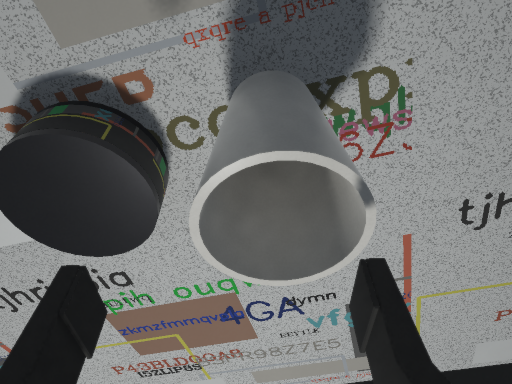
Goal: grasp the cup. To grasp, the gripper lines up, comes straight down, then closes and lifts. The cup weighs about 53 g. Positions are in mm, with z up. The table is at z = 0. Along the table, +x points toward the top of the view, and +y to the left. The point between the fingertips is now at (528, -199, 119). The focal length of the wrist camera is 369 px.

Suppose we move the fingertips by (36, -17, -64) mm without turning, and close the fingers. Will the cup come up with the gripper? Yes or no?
No

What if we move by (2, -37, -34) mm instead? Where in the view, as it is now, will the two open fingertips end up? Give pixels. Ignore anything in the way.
(232, 205) and (439, 200)

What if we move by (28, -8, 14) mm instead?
(75, 264) and (428, 255)

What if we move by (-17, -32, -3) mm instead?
(216, 312) and (443, 307)
